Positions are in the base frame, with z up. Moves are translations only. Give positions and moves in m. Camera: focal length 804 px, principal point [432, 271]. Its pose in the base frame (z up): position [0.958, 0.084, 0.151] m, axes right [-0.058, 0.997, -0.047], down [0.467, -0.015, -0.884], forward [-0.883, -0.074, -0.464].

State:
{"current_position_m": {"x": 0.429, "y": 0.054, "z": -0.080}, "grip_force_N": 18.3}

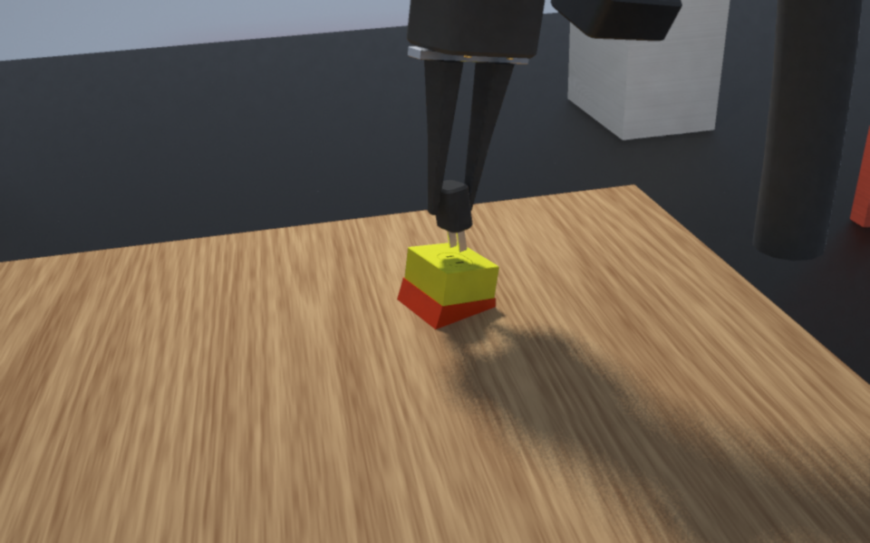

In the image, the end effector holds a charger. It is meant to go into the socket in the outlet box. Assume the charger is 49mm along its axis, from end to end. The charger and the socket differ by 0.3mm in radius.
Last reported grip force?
18.3 N
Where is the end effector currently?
{"x": 0.429, "y": 0.054, "z": -0.080}
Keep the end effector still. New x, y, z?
{"x": 0.429, "y": 0.054, "z": -0.080}
